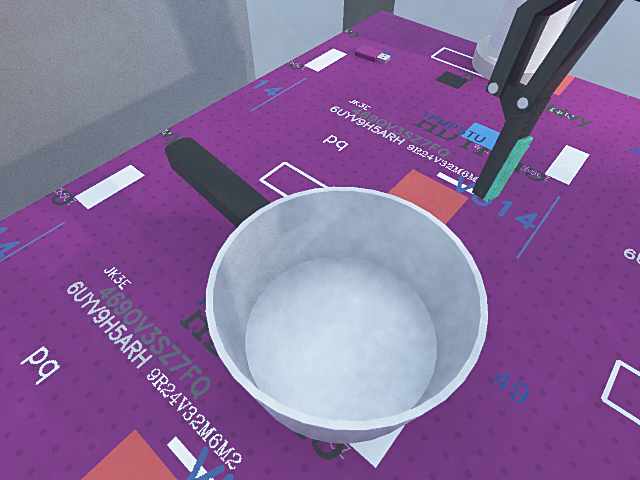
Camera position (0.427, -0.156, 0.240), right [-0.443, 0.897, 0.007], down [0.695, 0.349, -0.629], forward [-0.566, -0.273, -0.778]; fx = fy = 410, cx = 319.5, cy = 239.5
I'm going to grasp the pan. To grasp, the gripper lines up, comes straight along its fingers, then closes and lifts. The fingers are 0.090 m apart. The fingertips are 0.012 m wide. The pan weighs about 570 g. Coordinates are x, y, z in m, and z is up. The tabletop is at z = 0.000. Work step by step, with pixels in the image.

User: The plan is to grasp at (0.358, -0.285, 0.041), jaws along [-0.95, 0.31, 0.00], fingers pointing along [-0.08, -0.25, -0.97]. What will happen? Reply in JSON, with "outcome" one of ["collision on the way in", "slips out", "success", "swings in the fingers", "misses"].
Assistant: Open fingertips: (87, 352) and (229, 252)
Their height above the table: 0.041 m
Way in: a finger hits the pan at (234, 239).
Answer: {"outcome": "collision on the way in"}
